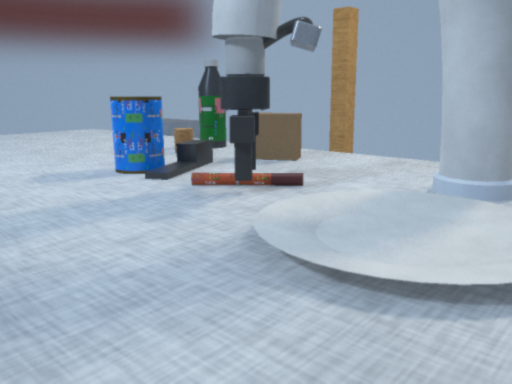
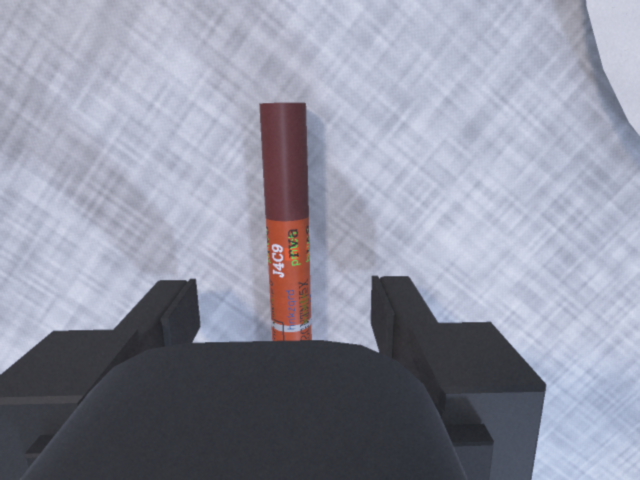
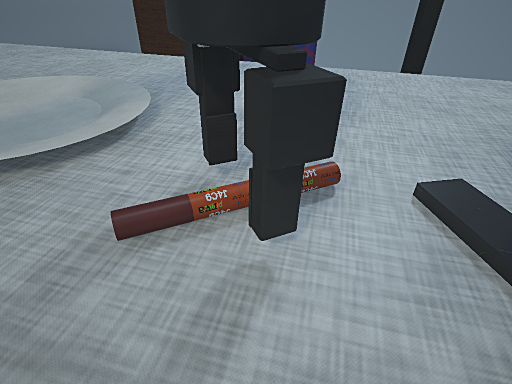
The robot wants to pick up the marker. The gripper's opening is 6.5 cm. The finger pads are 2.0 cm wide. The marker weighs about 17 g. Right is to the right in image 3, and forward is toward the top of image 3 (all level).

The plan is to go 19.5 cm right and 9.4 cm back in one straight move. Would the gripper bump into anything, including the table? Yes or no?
Yes
